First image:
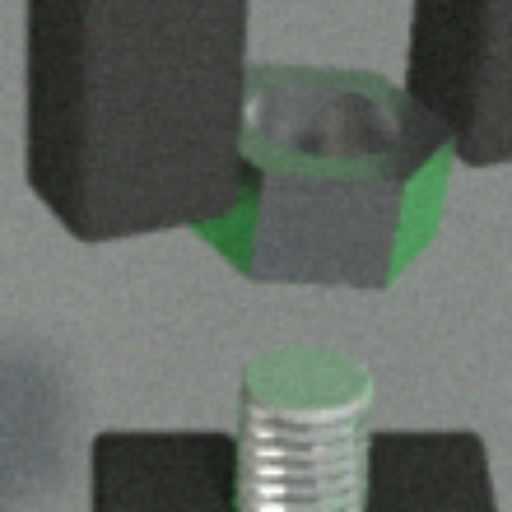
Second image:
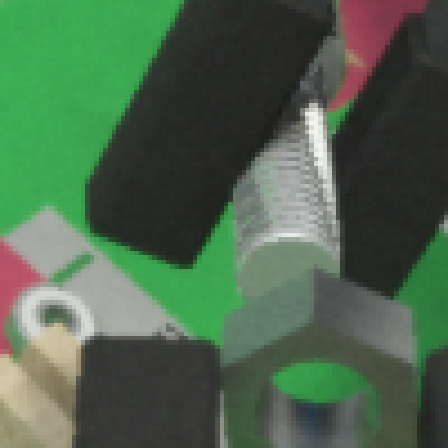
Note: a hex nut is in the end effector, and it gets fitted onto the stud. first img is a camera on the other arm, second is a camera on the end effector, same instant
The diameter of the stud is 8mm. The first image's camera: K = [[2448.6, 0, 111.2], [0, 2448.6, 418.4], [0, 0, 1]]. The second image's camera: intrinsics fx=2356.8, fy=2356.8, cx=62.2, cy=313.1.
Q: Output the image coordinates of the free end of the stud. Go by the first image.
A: (306, 378)
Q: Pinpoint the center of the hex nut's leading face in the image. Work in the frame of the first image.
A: (305, 229)
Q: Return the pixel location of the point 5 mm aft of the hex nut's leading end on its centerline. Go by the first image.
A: (318, 149)
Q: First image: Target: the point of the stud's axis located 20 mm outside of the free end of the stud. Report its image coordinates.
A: (322, 66)
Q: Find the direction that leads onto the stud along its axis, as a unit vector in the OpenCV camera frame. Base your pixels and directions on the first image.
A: [0.00, 0.84, 0.55]
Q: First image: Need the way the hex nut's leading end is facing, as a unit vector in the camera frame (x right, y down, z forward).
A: [-0.10, 0.82, 0.56]
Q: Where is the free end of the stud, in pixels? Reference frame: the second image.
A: (289, 277)
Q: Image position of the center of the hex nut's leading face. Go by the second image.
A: (321, 353)
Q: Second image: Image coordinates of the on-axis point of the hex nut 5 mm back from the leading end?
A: (319, 396)
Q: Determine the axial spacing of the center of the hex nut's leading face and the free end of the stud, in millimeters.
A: 11.3
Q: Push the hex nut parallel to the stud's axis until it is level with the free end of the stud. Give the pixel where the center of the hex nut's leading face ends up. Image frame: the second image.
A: (313, 256)
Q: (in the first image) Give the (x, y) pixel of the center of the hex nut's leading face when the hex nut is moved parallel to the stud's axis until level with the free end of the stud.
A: (297, 400)
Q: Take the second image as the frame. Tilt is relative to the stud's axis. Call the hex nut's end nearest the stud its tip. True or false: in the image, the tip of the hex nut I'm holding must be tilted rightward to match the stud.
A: False
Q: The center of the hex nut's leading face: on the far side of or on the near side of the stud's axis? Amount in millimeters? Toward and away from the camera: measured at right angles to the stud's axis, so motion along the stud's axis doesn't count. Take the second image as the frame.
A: 1.7 mm to the near side
